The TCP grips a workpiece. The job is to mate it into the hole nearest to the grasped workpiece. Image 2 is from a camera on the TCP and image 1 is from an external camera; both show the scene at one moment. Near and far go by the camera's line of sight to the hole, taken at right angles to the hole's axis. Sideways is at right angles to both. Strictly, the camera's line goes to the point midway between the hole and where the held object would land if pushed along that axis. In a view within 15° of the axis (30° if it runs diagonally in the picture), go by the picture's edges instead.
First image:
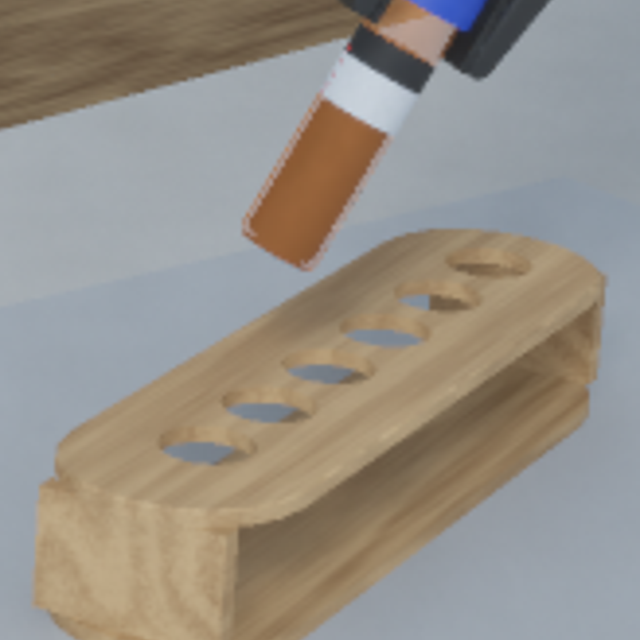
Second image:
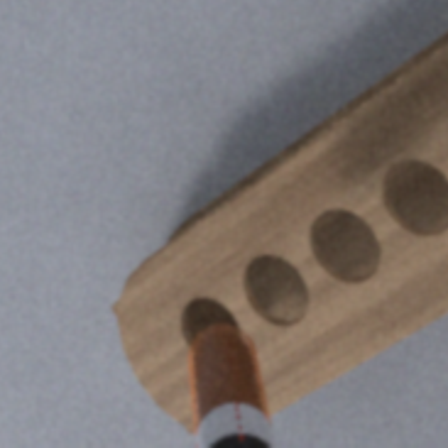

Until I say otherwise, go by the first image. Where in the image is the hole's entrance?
[269, 404]
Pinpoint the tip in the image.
[274, 251]
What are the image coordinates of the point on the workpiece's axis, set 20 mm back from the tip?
[355, 116]
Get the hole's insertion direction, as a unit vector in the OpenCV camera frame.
[-0.06, 0.96, 0.26]
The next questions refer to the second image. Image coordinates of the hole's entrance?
[275, 290]
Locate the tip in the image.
[222, 354]
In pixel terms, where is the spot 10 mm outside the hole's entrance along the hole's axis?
[253, 319]
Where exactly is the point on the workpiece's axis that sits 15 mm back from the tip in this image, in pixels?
[231, 417]
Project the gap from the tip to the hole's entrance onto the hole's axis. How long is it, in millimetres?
21.0 mm
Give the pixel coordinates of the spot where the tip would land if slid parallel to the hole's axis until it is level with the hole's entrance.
[270, 290]
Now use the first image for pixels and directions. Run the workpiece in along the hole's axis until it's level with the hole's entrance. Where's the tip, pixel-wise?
[263, 406]
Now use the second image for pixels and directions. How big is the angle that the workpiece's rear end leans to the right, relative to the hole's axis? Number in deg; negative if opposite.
24
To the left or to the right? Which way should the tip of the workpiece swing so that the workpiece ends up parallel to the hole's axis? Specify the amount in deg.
right, 24°
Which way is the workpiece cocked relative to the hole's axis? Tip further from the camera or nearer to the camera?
further
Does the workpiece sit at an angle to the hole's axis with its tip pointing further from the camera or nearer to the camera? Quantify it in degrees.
further, 18°
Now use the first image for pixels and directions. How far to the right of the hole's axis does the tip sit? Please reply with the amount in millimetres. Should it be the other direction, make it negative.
-0.8
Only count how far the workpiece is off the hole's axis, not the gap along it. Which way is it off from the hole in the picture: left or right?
Left
